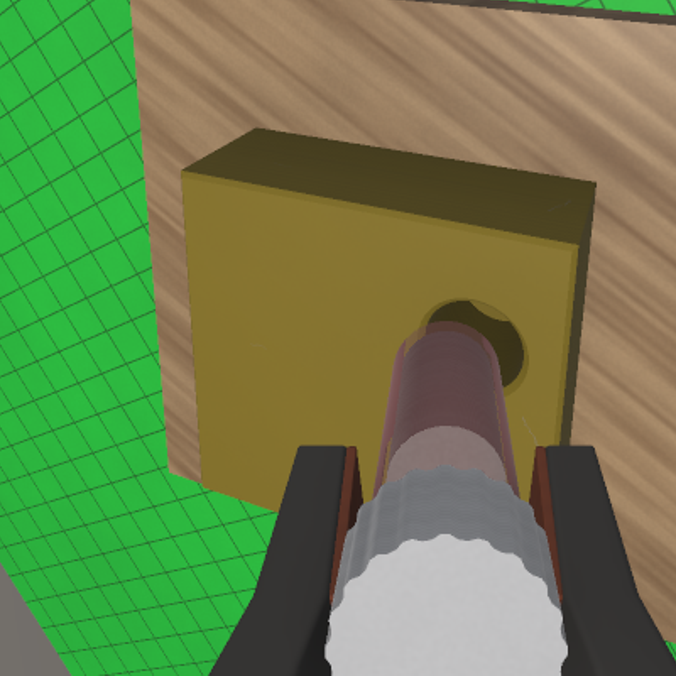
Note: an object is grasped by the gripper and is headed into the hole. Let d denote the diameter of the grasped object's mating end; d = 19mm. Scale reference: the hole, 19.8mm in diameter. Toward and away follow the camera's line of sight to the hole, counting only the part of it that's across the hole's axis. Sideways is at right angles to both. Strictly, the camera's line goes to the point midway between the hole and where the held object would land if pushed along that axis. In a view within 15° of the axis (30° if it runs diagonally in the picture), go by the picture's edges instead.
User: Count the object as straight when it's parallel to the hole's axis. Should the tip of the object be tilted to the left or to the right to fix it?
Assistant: The tip should be tilted to the right.
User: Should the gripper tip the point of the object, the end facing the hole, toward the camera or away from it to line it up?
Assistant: Toward the camera
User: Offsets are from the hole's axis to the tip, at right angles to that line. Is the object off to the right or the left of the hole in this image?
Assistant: The left
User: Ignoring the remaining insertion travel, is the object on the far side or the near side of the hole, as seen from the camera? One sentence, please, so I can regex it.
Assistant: It is on the near side.
